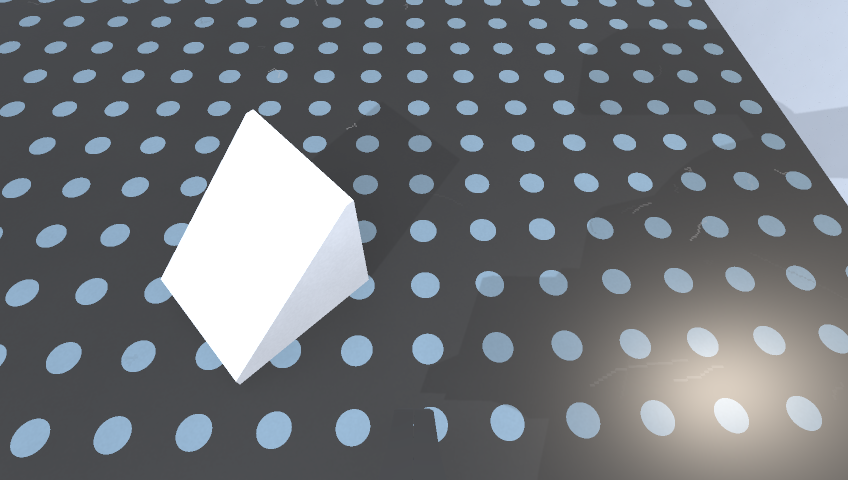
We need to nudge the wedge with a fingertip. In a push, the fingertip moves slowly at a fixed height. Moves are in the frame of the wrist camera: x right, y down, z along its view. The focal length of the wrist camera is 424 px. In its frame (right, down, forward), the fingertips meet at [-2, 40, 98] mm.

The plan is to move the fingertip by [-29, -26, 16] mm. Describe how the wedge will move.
It slides along with almost no turn.

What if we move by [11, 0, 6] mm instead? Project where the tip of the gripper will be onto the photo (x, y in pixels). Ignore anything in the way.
[459, 404]
